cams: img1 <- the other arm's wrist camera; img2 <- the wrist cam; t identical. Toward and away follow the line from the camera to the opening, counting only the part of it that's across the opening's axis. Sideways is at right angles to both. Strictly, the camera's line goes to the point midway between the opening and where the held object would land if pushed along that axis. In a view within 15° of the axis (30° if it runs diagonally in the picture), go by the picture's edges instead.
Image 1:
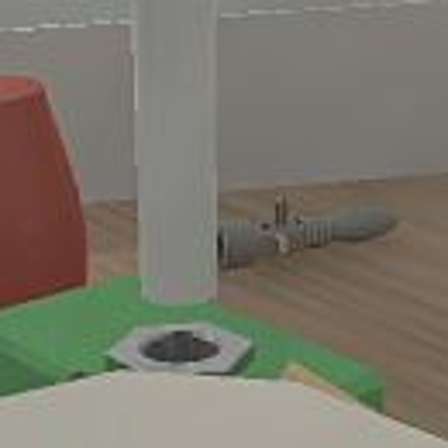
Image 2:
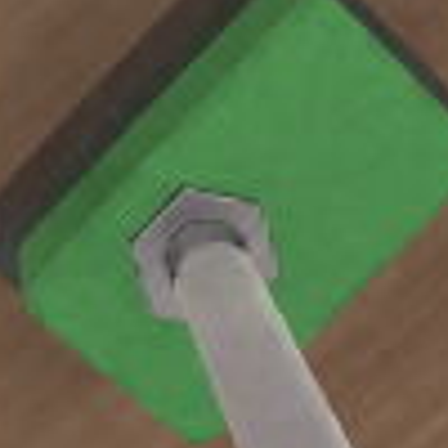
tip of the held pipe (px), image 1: [178, 291]
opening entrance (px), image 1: [180, 346]
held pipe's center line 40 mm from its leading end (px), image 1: [174, 56]
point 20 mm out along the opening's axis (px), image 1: [177, 236]
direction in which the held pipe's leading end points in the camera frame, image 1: [0.03, 0.91, 0.41]
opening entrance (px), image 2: [206, 261]
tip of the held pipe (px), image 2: [215, 281]
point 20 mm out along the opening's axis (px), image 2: [225, 301]
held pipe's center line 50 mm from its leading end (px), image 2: [271, 401]
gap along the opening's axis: 10 mm
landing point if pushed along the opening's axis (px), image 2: [206, 261]
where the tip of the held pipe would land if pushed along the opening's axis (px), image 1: [180, 346]
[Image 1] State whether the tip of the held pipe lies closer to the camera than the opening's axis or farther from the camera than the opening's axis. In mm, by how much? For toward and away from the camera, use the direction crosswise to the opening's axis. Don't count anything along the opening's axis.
0 mm
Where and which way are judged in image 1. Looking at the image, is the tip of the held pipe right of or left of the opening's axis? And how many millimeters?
0 mm
